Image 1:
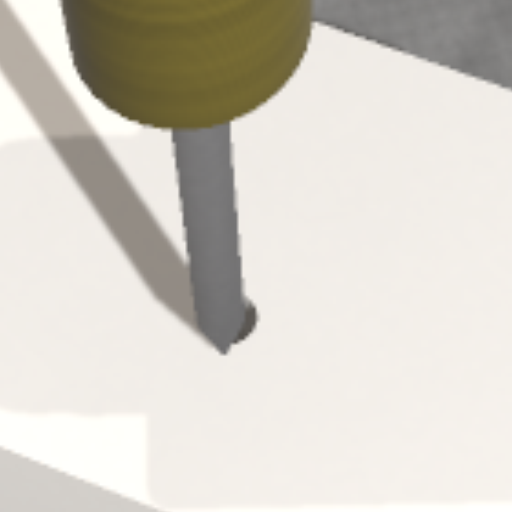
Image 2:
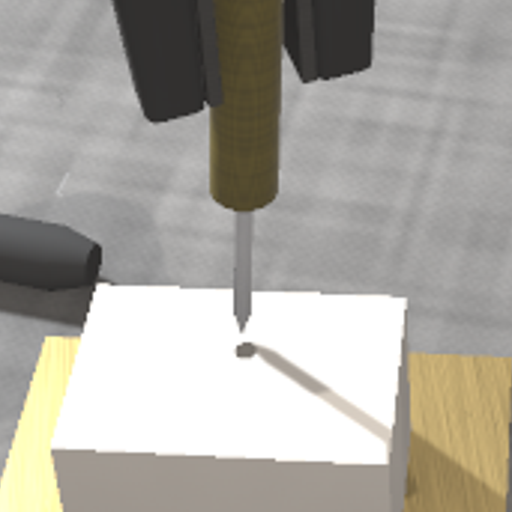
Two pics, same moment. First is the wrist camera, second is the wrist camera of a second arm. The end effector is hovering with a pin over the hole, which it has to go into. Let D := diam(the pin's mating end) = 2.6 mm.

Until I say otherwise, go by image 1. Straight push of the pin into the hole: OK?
Not yet. Swing the pin's top 5 degrees right, pivoting on its bottom. Shift the pin 0.28 cm farther from the camera. Then slide it straight in.
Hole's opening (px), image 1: (226, 317)
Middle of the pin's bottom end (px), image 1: (224, 351)
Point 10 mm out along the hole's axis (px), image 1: (235, 219)
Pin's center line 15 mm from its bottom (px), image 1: (208, 205)
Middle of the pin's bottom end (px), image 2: (242, 332)
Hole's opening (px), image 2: (245, 350)
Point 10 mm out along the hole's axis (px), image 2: (241, 305)
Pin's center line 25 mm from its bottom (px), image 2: (243, 209)
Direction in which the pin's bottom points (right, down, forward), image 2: [-0.05, 0.86, 0.50]
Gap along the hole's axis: 0.11 cm
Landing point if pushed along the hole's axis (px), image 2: (242, 337)
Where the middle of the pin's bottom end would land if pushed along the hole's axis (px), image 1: (223, 361)

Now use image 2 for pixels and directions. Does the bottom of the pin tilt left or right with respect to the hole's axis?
Left

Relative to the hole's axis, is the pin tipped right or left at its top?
Right

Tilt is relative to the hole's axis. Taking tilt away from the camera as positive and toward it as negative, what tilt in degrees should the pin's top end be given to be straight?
-2°

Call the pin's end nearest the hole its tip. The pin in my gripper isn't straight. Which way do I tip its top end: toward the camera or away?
Toward the camera.

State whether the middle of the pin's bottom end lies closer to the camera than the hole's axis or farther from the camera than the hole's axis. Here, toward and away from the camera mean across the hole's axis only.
Farther

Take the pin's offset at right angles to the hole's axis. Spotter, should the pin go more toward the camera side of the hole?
Yes
